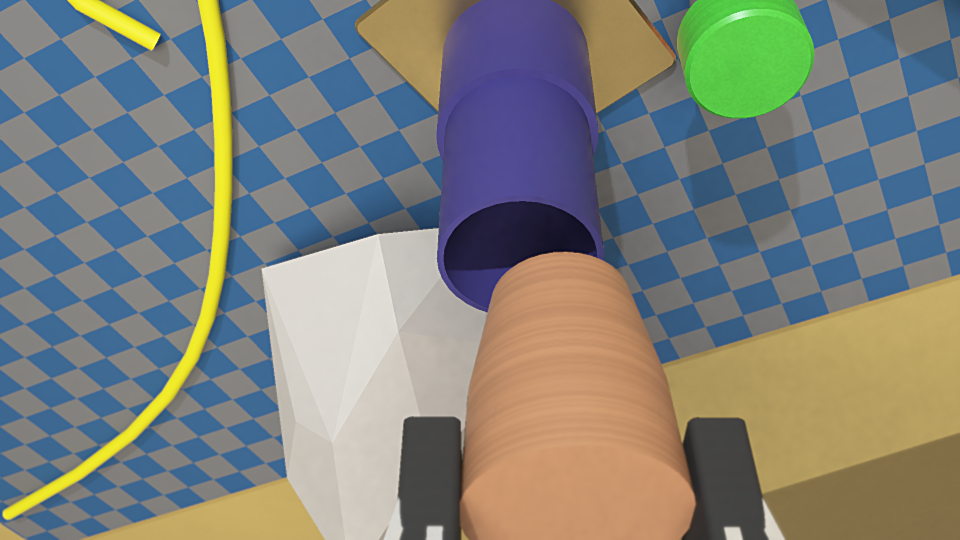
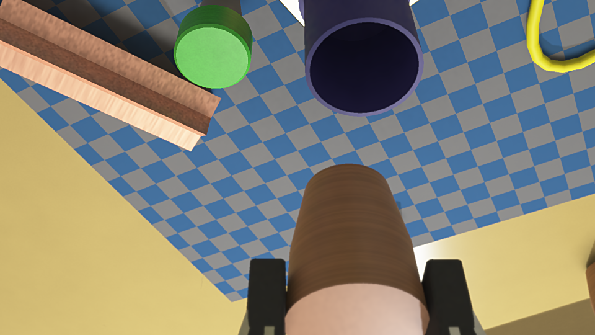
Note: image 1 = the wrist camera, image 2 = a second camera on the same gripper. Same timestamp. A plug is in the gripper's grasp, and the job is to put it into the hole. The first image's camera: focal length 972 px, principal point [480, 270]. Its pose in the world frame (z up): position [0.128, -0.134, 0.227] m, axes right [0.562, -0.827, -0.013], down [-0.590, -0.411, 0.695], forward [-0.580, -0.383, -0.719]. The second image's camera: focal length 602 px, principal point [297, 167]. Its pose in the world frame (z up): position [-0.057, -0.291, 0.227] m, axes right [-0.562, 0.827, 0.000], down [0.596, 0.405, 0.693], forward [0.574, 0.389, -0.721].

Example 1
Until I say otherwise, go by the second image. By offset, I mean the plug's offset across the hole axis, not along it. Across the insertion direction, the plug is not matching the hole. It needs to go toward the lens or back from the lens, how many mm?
Toward the lens, 18.6 mm.

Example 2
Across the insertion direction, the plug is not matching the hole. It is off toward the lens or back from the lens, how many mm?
Back from the lens, 18.6 mm.

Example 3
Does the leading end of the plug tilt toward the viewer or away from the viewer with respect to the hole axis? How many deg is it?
0°

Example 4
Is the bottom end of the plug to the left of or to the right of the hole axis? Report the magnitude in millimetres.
8.6 mm left

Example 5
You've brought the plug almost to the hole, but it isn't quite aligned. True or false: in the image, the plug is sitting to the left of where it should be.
True

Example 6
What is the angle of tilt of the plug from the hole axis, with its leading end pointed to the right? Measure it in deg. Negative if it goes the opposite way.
0
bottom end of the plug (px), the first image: [560, 302]
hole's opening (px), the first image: [520, 260]
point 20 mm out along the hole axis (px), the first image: [521, 331]
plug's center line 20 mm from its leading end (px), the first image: [567, 395]
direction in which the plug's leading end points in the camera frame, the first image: [0.01, -0.69, 0.72]
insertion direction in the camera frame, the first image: [0.01, -0.69, 0.72]
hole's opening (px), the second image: [364, 70]
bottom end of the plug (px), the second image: [346, 194]
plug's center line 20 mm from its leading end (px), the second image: [350, 251]
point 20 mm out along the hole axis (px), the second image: [369, 113]
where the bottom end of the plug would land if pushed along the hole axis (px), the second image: [340, 122]
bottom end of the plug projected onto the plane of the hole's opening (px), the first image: [552, 186]

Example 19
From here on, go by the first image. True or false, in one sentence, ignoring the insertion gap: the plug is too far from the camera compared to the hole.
False, it is not too far from the camera.
